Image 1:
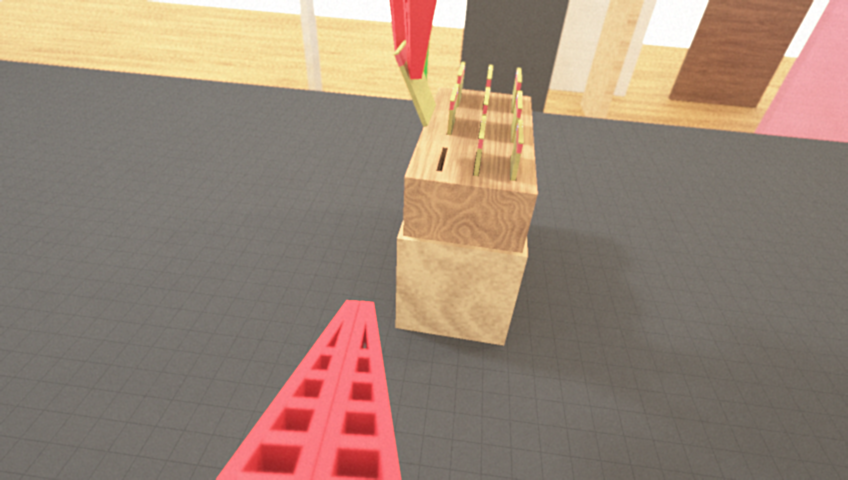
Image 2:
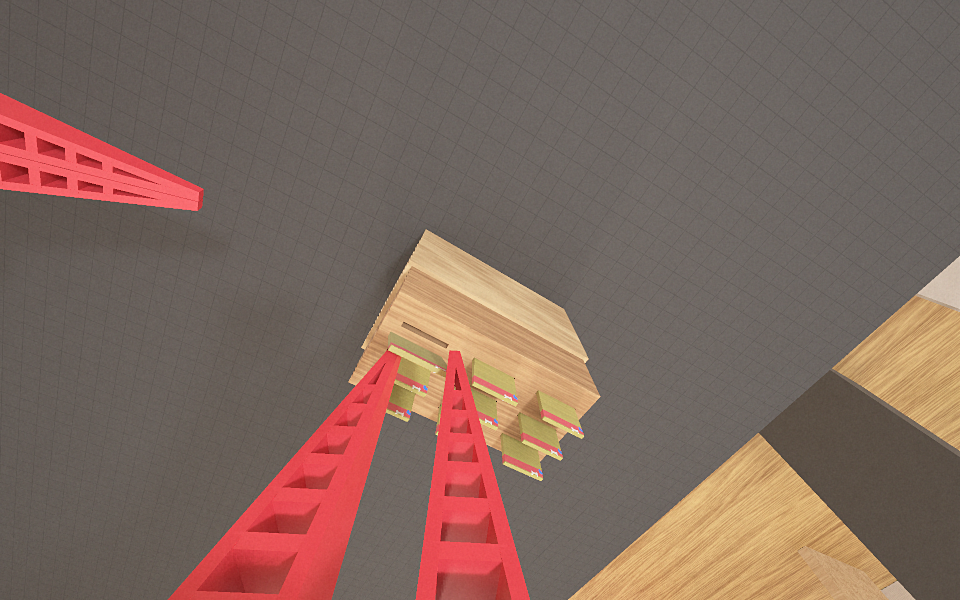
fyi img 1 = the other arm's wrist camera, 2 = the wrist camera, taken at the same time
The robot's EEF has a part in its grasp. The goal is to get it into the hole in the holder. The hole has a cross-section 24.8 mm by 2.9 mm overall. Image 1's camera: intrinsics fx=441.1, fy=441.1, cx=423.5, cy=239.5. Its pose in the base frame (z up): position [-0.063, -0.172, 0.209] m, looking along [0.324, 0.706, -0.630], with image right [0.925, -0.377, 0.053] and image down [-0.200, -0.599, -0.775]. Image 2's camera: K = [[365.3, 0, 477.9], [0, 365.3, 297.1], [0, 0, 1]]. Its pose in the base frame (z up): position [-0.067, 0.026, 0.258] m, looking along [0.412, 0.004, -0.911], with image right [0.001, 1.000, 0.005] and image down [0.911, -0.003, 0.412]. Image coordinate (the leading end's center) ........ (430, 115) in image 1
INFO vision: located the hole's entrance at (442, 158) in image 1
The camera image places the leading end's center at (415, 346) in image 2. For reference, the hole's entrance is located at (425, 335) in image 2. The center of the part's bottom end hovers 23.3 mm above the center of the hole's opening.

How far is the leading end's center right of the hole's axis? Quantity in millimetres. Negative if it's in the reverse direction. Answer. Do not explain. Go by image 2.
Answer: -3.0

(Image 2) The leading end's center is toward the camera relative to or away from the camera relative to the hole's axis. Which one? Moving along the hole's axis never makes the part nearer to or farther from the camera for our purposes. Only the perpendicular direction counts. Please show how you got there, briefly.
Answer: Image 2: leading end at (415, 346), hole at (425, 335)
Image 1: leading end at (430, 115), hole at (442, 158)
Let g be the gap along the axis, d the offset away from image 2's camera, and s the offset to the right in image 2
s ≈ -3.0 mm
In image 2 it looks 5.4 mm out along the axis: 0.52 g + 0.86 d + 0.01 s = 5.4
In image 1 it looks 18.5 mm out along the axis: 0.88 g + 0.08 d + 0.47 s = 18.5
Solving: g = 23.3 mm, d = -7.8 mm
Final answer: toward

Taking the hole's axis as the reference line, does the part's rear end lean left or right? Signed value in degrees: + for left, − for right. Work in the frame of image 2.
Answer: -7

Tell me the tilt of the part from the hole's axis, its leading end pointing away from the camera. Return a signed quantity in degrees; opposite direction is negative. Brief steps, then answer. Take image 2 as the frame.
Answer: Leading end at (415, 346)
30 mm back along its center line: (421, 362)
If it were straight, that would be at (402, 393)
The difference has a component of 29.3 px toward the camera
At about 2.39 px/mm, that's 29.3 / 2.39 = 12.3 mm
Its rear end leans asin(12.3 / 30) = 24° that way, so its leading end points away from the camera
Final answer: 24

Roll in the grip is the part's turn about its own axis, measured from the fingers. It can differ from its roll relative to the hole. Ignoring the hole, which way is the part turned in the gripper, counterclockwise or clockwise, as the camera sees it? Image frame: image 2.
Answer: It's turned clockwise in the gripper.

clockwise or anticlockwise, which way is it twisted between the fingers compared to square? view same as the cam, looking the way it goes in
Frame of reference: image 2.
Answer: clockwise
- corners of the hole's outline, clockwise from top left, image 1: (442, 147), (448, 147), (442, 171), (435, 171)
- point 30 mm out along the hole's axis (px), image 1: (447, 99)
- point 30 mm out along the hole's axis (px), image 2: (415, 372)
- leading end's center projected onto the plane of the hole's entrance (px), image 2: (422, 320)
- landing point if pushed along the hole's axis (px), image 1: (427, 161)

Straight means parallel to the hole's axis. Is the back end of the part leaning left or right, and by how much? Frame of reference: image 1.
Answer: Left, 25°

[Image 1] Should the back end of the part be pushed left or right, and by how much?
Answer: Right, 25°
